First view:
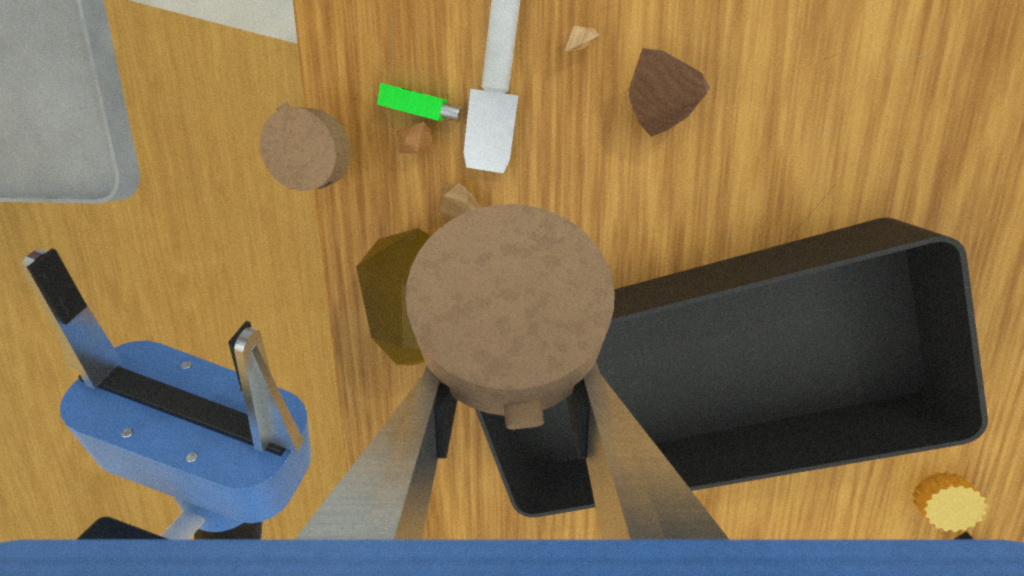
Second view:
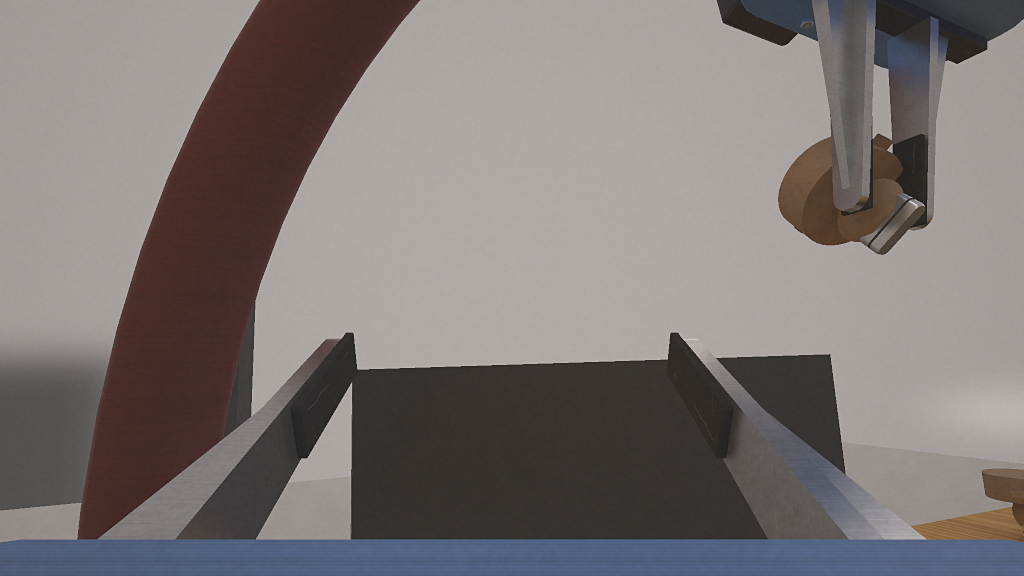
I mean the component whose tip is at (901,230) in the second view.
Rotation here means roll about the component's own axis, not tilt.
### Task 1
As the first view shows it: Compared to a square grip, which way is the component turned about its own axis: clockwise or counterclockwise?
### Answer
counterclockwise
